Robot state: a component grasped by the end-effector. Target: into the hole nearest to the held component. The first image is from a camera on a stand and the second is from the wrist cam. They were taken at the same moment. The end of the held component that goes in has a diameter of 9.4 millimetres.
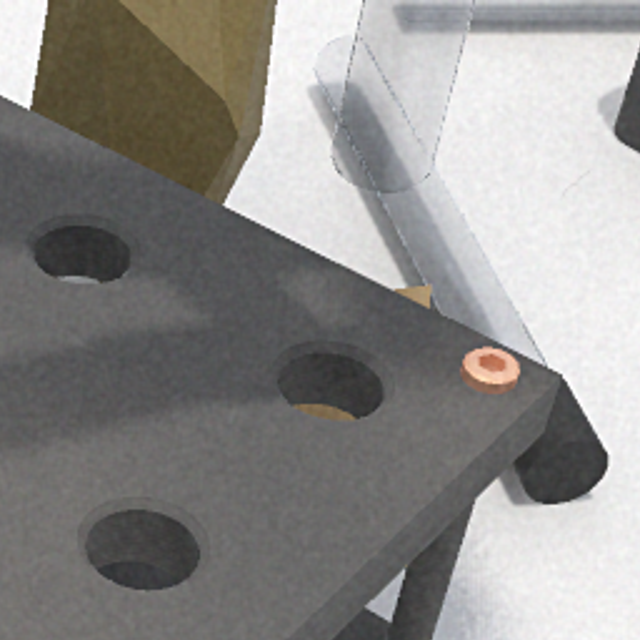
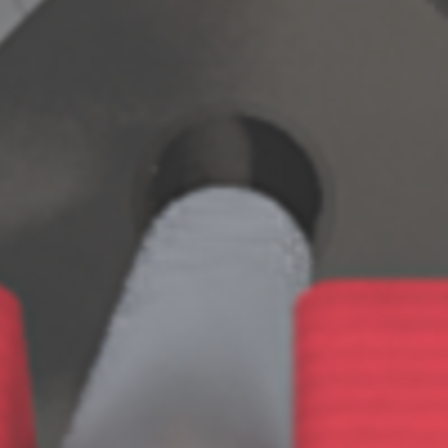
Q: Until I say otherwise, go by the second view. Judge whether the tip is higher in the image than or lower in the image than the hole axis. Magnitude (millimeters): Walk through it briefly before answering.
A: Tip at x=225, y=272, hole at x=233, y=204
Gap along the axis ≈ 26.1 mm
Pushed straight in, it lands at x=239, y=209
Its miss has a component of 5.7 px toward the bottom of the picture
Scale that way ≈ 16.25 px/mm
Offset = 5.7 / 16.25 = 0.4 mm
Final answer: lower, 0.4 mm
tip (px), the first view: x=379, y=166
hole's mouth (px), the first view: x=332, y=379
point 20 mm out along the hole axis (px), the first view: x=370, y=218
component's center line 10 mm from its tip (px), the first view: x=401, y=72
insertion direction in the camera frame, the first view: [-0.01, 0.69, 0.72]
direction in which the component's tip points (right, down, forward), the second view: [0.00, -0.15, 0.99]
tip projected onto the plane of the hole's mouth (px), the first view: x=329, y=381
